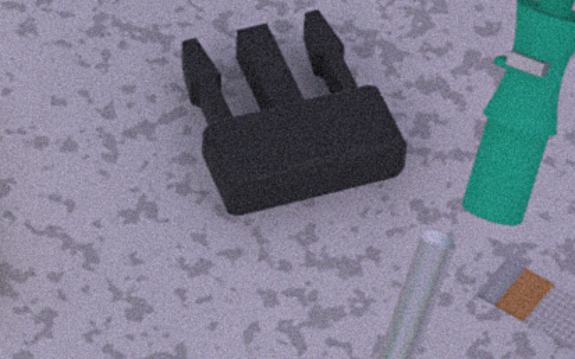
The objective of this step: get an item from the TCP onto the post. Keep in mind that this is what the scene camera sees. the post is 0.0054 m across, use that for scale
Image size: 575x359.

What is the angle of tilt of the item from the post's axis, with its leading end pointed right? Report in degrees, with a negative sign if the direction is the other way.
2.7

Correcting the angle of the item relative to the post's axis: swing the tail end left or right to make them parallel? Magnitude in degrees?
Right, 2.7°

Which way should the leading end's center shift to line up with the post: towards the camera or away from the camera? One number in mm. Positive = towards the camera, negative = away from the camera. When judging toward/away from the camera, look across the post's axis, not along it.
9

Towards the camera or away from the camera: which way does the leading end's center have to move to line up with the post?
Towards

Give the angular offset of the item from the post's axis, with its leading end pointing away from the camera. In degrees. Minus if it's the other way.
-7.3

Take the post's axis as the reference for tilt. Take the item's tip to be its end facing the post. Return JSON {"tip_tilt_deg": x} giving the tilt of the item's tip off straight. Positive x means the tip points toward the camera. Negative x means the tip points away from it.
{"tip_tilt_deg": 7.3}
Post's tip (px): [439, 238]
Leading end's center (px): [491, 214]
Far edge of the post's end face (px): [441, 231]
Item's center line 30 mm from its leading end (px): [549, 25]
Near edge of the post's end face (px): [436, 244]
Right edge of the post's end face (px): [456, 244]
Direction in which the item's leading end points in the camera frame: [-0.26, 0.95, 0.20]
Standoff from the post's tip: 3 mm
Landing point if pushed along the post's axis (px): [485, 230]
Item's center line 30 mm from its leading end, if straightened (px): [556, 34]
